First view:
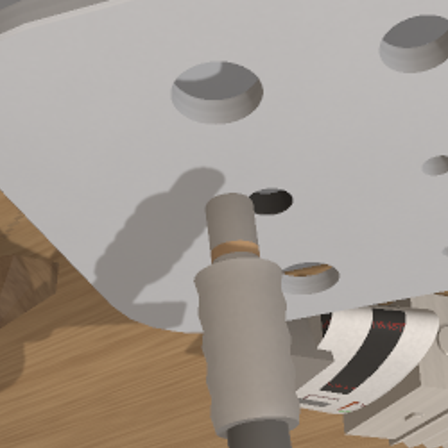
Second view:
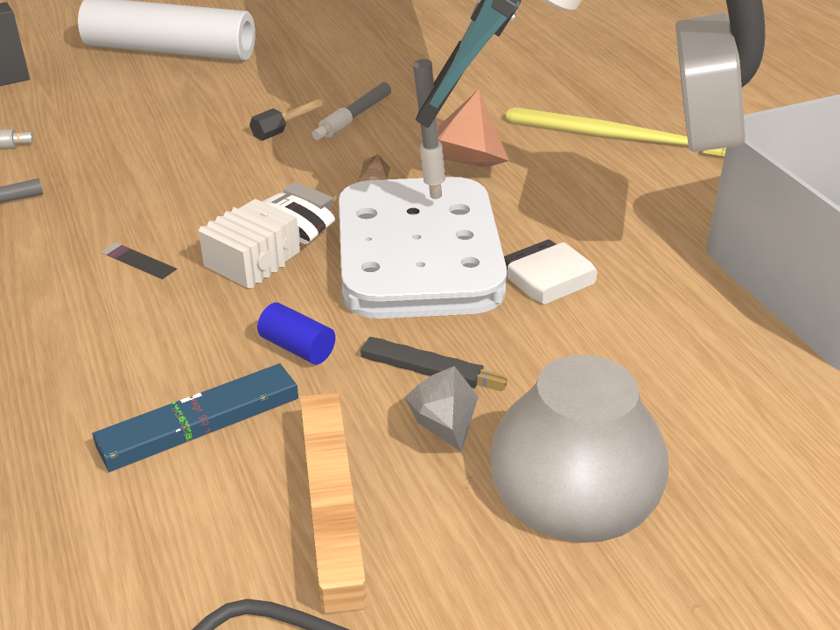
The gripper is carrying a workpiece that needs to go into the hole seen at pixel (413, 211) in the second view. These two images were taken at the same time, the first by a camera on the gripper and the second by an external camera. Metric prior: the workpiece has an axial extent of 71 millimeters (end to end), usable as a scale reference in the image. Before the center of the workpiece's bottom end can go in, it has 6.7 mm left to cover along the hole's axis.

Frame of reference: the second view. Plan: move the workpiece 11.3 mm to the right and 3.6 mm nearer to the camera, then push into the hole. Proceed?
No. That move goes the wrong way. Swing the workpiece's back end 6° to the right, pivoting on its leading end. Move the workpiece 11.3 mm to the left and 3.6 mm nearer to the camera. Then guide it straight in.
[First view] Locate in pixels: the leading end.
(228, 204)
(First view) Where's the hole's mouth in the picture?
(269, 202)
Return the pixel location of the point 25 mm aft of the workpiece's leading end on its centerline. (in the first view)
(253, 397)
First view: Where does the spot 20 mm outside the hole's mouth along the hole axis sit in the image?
(281, 336)
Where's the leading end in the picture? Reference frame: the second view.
(436, 195)
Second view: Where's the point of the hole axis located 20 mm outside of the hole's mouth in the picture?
(412, 175)
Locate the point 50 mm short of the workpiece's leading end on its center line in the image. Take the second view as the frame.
(426, 105)
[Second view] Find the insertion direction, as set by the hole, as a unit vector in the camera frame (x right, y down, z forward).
[0.00, 0.79, 0.61]
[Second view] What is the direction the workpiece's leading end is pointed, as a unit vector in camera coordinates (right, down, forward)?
[0.10, 0.77, 0.64]
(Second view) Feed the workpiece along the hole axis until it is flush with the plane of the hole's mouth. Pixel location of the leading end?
(436, 207)
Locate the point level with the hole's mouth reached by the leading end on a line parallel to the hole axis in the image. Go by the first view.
(225, 157)
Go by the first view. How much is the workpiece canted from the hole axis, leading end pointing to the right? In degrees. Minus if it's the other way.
-3
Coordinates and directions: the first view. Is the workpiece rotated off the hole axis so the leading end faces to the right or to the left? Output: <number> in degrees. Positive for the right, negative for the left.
-3
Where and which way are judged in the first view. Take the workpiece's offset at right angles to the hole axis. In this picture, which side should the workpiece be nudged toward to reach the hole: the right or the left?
It should be nudged toward the right.
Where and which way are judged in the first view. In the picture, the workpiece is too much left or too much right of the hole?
Too much left
